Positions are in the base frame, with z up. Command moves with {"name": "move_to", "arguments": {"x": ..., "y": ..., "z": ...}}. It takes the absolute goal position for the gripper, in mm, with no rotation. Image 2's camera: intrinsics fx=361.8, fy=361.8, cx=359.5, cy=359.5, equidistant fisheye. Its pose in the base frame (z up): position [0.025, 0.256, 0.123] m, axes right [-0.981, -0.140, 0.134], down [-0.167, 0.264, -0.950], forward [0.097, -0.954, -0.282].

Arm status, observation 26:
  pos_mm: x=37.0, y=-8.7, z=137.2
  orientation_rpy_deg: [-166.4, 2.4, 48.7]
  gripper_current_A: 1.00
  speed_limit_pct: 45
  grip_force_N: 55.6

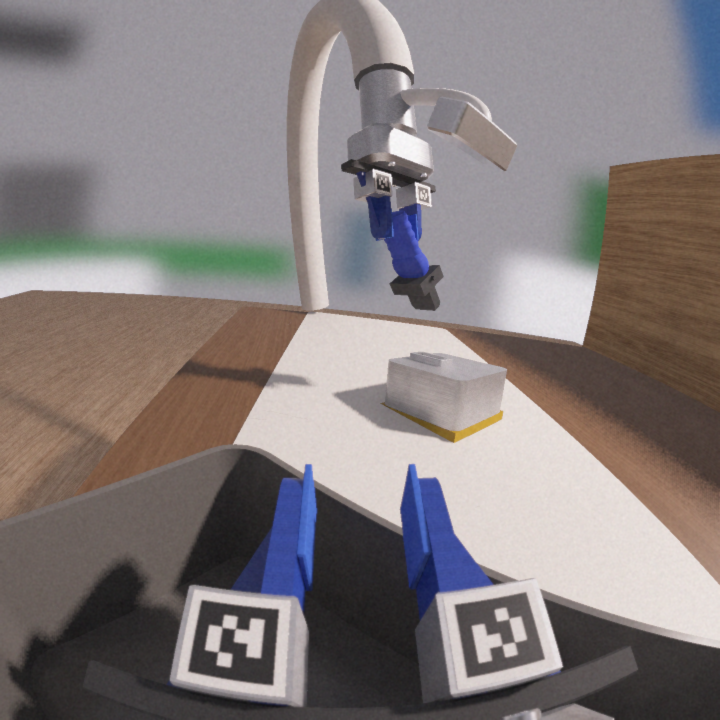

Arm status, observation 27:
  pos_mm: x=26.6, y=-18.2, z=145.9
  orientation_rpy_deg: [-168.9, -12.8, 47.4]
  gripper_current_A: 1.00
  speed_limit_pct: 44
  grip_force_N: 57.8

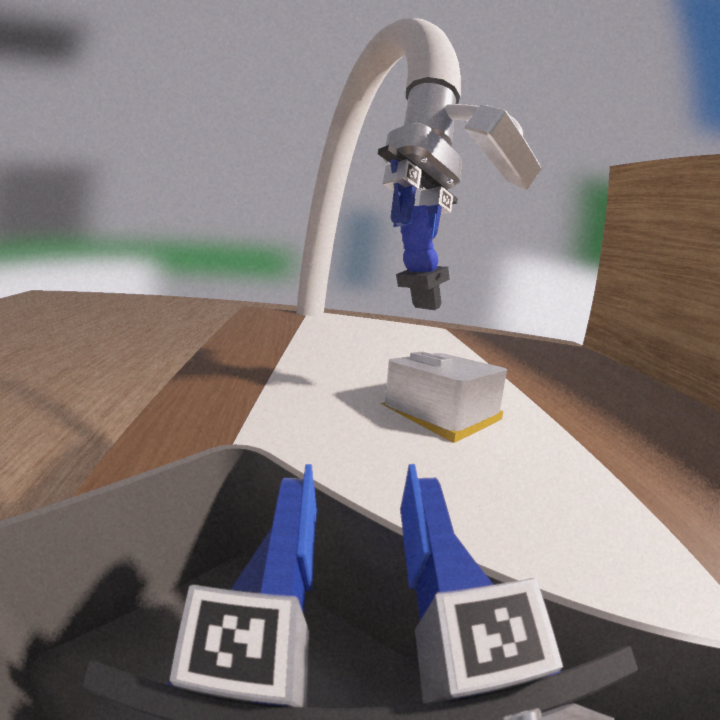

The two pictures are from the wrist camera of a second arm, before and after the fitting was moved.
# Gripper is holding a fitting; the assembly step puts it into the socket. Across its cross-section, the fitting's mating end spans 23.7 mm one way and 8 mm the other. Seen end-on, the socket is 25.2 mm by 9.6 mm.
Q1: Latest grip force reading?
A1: 57.8 N
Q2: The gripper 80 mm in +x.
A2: {"name": "move_to", "arguments": {"x": 106.6, "y": -18.2, "z": 145.9}}
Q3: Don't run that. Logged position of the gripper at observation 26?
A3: x=37.0, y=-8.7, z=137.2
